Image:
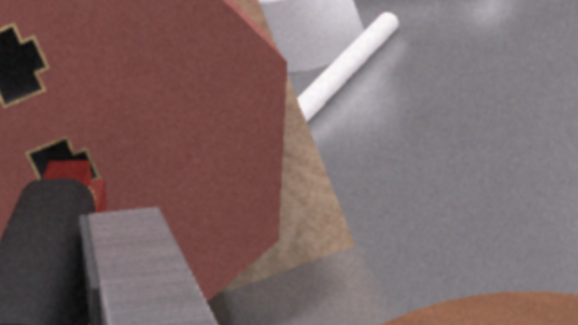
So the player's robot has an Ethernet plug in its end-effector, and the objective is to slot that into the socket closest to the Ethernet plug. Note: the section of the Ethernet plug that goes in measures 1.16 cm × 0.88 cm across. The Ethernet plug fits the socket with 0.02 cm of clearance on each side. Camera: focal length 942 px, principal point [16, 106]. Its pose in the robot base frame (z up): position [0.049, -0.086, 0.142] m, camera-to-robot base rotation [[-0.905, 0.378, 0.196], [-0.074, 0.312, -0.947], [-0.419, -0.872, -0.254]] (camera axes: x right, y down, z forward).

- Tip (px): [73, 192]
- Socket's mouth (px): [61, 175]
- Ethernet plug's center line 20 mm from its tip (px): [55, 248]
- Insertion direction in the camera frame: [0.07, -0.31, 0.95]
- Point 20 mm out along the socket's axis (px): [57, 225]
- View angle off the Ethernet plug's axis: 25 deg
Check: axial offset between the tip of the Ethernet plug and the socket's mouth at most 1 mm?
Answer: No
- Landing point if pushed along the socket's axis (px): [74, 172]
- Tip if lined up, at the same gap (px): [59, 196]
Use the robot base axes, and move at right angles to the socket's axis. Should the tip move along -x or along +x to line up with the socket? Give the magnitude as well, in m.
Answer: 0.0023 m +x
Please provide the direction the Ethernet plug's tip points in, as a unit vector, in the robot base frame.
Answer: [-0.10, -0.99, -0.04]
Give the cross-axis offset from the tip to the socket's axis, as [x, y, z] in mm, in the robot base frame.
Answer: [2.3, 0.0, 0.4]
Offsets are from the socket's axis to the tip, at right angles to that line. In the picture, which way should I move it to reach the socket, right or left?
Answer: left
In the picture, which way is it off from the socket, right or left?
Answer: right
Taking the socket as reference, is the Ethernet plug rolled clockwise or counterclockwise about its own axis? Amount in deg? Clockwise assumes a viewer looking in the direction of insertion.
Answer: 18 deg clockwise
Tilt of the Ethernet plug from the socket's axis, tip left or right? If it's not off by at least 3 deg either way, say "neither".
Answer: Right
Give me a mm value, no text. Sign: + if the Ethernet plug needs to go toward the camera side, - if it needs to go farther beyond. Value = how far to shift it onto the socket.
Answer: -0.7
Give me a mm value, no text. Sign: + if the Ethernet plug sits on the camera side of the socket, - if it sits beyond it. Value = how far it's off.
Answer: 0.7
